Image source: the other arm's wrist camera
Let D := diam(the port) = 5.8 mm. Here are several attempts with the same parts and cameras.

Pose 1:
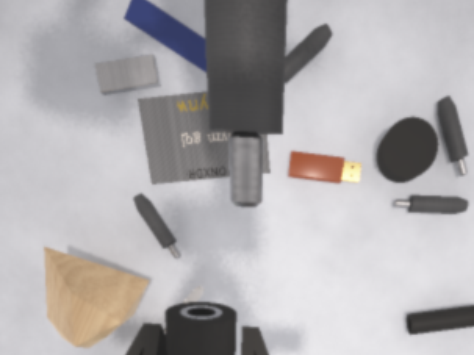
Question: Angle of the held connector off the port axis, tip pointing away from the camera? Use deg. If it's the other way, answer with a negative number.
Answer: 2

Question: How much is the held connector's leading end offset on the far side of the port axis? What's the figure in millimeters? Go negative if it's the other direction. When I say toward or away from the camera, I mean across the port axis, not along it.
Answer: -4.4
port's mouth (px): (201, 312)

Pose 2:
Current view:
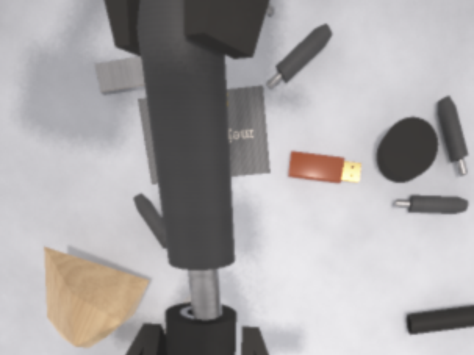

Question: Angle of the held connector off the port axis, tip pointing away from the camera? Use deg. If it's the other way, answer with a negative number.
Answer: 4

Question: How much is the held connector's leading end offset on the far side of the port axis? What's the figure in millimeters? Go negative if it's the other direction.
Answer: -4.2
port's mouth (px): (201, 312)

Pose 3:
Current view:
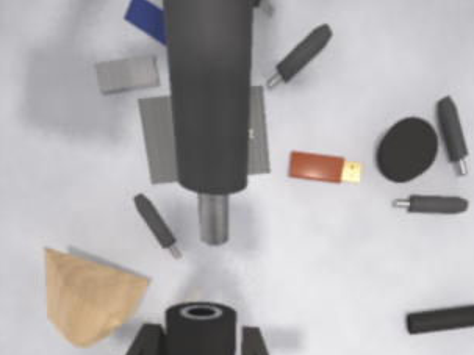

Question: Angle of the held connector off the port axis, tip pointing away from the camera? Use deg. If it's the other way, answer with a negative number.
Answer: 18

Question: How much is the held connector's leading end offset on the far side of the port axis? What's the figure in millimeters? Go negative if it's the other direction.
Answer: 0.6
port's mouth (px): (201, 312)

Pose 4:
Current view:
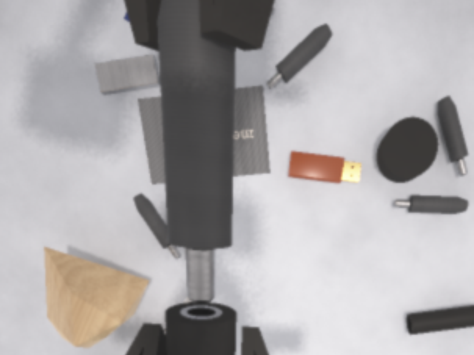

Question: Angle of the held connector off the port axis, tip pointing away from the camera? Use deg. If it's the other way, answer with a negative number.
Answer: 0

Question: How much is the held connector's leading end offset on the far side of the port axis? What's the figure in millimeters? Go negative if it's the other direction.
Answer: -0.1
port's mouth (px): (201, 312)
